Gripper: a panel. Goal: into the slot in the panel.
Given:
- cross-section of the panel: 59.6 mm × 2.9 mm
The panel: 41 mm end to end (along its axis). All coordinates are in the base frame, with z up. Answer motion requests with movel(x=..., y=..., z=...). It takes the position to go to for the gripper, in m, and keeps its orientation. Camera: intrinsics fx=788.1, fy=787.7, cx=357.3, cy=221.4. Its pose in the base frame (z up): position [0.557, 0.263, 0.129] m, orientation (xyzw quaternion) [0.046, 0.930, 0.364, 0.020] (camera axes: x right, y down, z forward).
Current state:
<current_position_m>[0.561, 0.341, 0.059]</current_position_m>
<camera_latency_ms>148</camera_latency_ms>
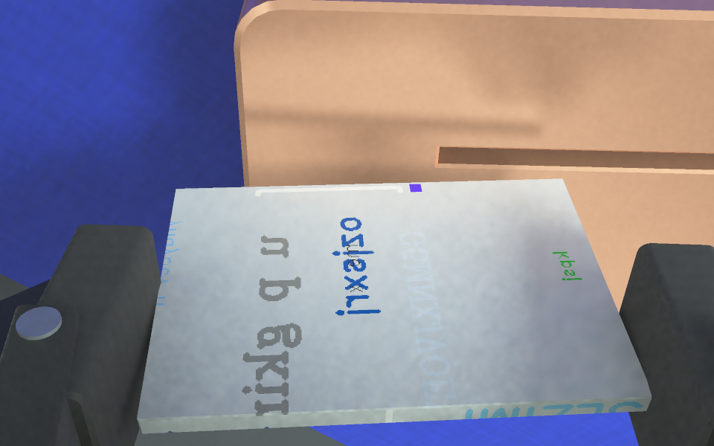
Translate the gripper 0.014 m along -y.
movel(x=0.561, y=0.327, z=0.059)

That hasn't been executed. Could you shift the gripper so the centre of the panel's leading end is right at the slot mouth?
movel(x=0.520, y=0.347, z=0.049)
